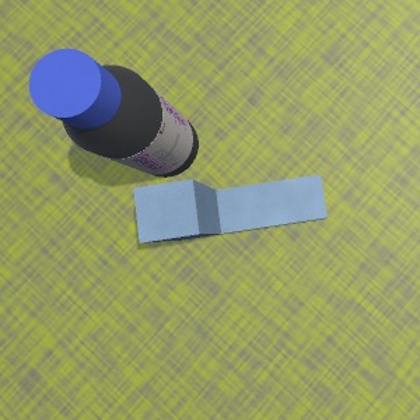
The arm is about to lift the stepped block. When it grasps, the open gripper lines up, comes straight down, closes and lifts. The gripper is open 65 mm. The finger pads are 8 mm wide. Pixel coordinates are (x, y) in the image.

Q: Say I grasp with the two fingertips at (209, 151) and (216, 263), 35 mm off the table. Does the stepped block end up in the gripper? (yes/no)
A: yes
